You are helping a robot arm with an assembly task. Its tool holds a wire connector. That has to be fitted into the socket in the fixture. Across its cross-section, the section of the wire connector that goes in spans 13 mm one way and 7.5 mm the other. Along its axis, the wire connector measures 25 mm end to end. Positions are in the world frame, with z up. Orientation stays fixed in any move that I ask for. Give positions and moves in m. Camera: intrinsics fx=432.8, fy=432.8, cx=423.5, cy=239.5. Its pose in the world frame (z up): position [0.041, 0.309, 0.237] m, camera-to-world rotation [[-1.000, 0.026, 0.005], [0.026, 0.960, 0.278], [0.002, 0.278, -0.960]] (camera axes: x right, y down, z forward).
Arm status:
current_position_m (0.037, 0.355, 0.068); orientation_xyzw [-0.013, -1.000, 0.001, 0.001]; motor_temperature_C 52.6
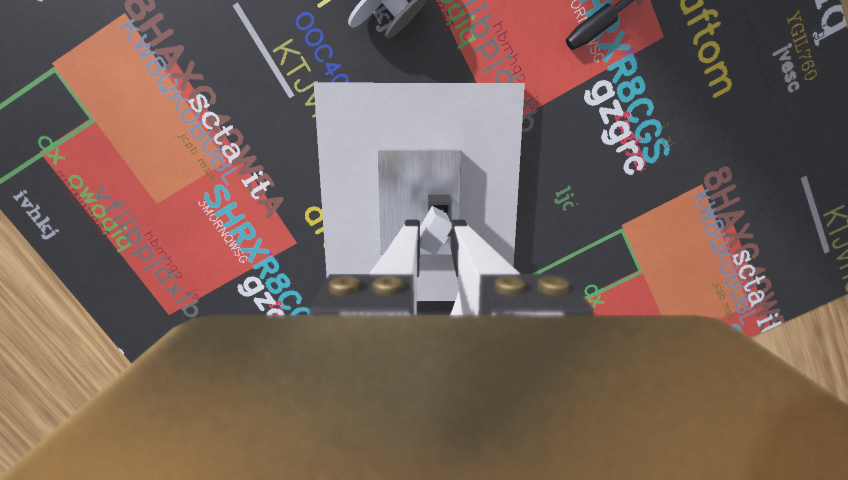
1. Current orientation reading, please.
[-0.013, -1.000, 0.001, 0.001]

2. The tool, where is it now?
(0.037, 0.355, 0.068)
